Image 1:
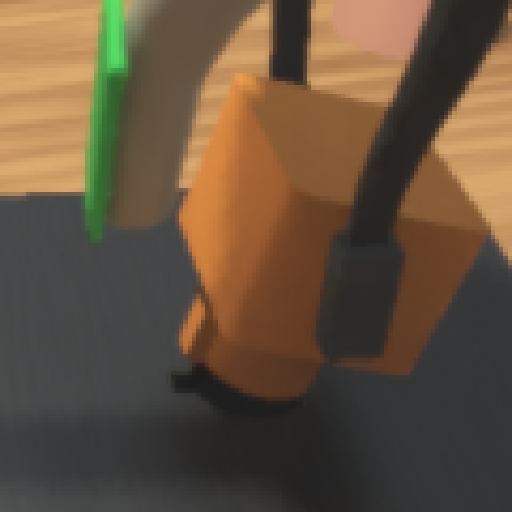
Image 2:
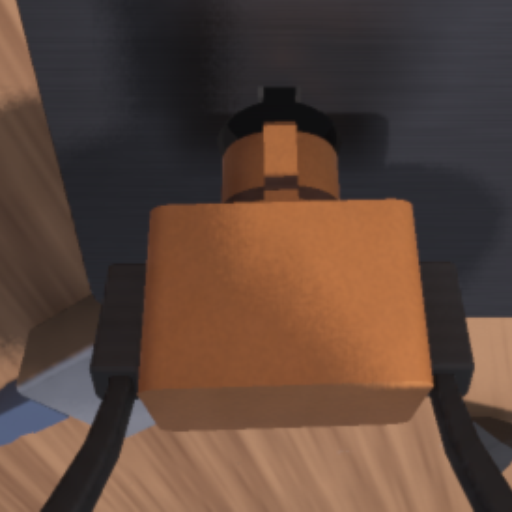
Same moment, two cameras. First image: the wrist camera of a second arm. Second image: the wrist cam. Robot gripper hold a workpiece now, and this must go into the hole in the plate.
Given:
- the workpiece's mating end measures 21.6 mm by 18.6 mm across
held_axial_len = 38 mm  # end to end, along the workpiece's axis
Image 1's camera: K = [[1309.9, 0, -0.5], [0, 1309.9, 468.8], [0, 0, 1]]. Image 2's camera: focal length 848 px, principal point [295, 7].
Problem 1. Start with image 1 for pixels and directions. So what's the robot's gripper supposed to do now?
Tilt the workpiece's rear end 14° left and 6° to the near side, pivoting on its leading end. Then guide it straight in.
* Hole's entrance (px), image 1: [250, 376]
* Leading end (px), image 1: [253, 364]
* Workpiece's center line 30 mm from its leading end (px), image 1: [332, 197]
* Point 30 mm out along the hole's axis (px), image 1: [278, 210]
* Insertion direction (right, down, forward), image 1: [-0.01, 0.74, 0.67]
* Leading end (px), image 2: [279, 155]
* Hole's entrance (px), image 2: [279, 143]
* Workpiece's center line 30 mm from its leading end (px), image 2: [284, 347]
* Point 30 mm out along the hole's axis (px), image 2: [279, 308]
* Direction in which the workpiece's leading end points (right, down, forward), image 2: [-0.03, -0.81, 0.58]
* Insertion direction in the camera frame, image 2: [-0.01, -0.63, 0.77]
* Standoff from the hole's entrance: 2.5 mm
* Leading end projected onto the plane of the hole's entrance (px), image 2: [279, 144]
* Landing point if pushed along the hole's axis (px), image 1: [251, 376]
